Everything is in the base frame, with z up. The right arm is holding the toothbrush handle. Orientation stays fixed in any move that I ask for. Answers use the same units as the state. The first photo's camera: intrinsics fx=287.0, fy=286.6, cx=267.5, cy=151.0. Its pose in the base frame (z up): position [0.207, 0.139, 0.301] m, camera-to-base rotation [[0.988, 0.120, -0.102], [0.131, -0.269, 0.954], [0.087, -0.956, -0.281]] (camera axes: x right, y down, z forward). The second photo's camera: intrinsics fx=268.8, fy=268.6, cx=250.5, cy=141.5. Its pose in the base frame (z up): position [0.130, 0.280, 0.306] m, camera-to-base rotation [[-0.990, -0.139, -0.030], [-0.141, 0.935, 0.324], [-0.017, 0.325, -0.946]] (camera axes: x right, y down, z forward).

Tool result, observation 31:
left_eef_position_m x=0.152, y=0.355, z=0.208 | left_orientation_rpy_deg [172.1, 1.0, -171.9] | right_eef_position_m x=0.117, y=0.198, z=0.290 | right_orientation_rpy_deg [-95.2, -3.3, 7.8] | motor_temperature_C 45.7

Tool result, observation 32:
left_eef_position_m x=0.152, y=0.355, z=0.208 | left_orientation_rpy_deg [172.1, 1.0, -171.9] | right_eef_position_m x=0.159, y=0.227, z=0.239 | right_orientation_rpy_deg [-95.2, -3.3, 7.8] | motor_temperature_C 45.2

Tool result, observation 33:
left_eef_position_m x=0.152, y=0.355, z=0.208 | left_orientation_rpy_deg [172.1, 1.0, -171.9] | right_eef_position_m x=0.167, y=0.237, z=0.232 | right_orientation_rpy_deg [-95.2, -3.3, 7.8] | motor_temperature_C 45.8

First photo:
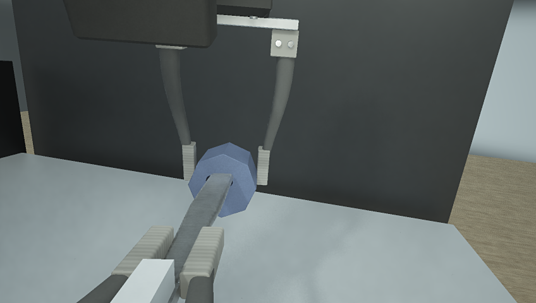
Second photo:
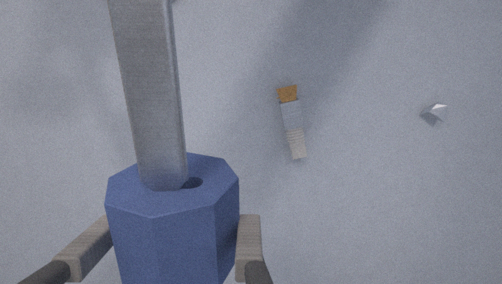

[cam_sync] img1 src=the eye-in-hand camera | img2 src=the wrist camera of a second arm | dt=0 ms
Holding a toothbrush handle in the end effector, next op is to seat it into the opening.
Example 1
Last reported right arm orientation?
[-95.2, -3.3, 7.8]
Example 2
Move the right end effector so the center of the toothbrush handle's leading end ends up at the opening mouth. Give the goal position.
x=0.165, y=0.237, z=0.227
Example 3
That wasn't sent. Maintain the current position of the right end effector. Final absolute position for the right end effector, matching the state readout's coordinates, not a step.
x=0.167, y=0.237, z=0.232
